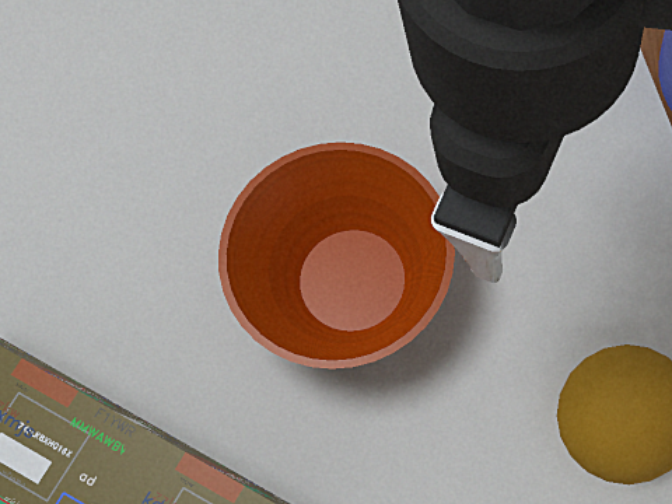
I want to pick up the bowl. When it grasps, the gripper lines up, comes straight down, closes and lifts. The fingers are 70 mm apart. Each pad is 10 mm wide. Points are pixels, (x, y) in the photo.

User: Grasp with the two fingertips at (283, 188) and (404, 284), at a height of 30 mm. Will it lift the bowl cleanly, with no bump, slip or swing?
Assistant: No.
